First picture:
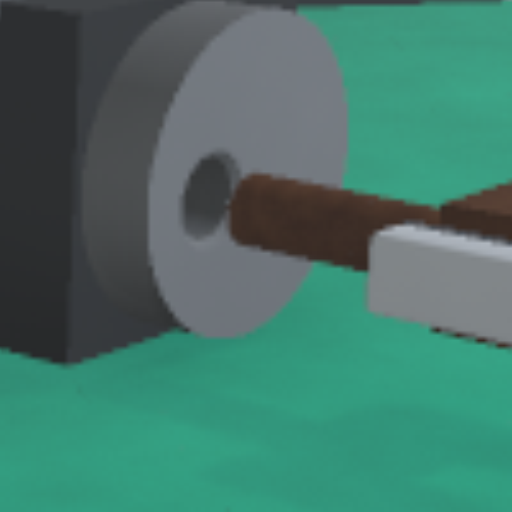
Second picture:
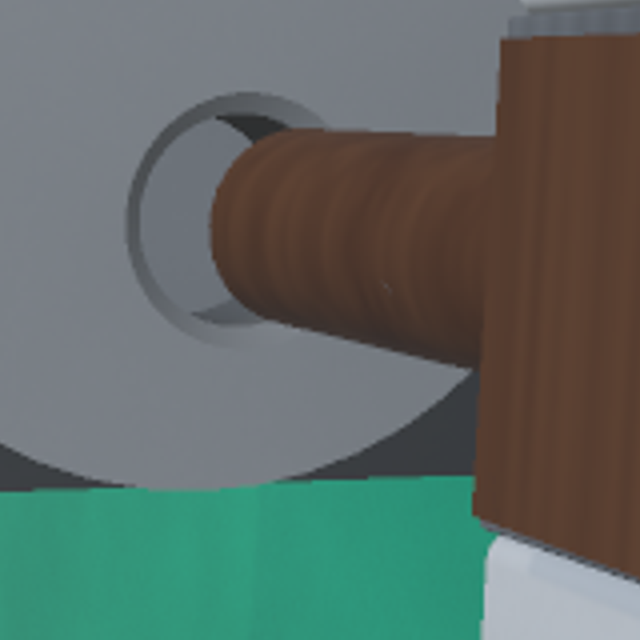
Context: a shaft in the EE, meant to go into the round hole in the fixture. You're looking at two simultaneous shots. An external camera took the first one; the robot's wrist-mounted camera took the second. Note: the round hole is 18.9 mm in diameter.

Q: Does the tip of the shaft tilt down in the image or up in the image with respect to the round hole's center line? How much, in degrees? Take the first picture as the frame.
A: 0°
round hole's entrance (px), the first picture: (211, 199)
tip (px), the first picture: (250, 209)
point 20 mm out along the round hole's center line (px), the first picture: (287, 215)
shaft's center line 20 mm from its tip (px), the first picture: (326, 224)
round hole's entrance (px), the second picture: (250, 221)
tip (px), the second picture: (302, 226)
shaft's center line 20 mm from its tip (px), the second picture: (411, 242)
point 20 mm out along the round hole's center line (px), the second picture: (348, 232)
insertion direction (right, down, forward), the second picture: [-0.54, -0.01, 0.84]
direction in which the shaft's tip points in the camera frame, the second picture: [-0.54, -0.02, 0.84]
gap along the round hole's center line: 10 mm
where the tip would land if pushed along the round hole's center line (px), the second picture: (253, 221)
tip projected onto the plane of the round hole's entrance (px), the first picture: (211, 201)

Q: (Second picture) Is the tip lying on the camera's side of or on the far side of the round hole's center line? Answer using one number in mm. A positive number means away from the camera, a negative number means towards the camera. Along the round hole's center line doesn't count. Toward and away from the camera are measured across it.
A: 0
